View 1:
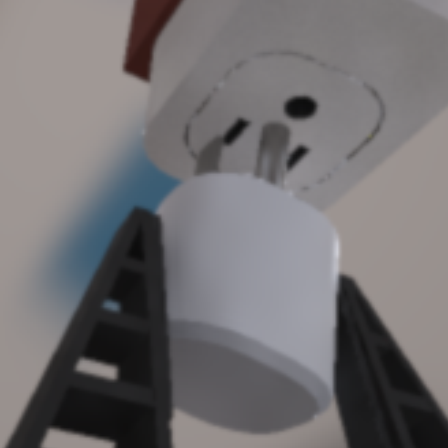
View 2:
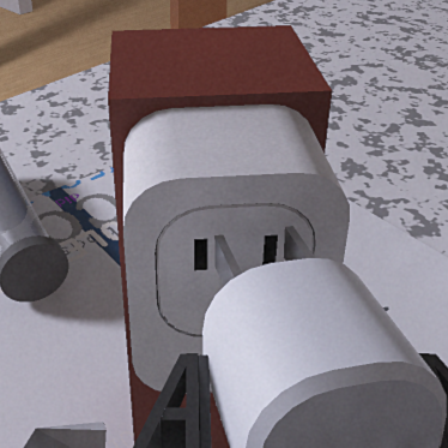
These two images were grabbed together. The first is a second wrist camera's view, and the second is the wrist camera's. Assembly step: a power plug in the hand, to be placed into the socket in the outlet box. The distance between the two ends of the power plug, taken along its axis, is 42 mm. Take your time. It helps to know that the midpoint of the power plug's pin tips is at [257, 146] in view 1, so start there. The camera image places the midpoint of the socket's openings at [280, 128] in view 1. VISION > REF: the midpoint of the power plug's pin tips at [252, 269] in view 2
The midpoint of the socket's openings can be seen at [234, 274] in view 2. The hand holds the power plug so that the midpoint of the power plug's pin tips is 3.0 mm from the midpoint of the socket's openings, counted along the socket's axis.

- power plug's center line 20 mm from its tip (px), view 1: [241, 243]
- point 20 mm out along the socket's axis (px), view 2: [252, 357]
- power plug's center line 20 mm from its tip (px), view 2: [290, 341]
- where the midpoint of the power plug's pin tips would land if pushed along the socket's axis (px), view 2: [250, 258]
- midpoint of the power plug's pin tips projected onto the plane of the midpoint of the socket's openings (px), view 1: [256, 134]
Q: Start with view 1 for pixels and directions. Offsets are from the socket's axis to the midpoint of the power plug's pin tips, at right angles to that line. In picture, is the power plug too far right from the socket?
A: No
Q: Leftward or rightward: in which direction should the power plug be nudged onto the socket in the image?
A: Rightward
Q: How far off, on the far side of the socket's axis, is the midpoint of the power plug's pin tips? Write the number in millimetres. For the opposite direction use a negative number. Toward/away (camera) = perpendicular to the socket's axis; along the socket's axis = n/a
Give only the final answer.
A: 1.1
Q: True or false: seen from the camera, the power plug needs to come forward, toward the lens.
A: True
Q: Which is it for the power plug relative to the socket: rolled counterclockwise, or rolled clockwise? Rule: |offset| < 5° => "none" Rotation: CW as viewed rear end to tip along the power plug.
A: none
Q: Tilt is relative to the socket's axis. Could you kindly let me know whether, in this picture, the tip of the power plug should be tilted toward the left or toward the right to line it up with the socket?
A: The tip should be tilted toward the left.
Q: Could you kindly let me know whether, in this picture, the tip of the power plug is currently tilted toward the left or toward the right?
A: The tip is tilted toward the right.
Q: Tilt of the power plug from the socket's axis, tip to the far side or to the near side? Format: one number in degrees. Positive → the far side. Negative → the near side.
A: -1
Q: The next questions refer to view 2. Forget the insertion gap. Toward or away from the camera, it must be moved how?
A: Away from the camera
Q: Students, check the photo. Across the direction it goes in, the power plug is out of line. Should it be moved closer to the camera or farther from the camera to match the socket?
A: Farther
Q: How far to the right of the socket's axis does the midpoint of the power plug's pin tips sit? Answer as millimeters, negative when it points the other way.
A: 3.4
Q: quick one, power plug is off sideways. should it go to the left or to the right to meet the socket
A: to the left
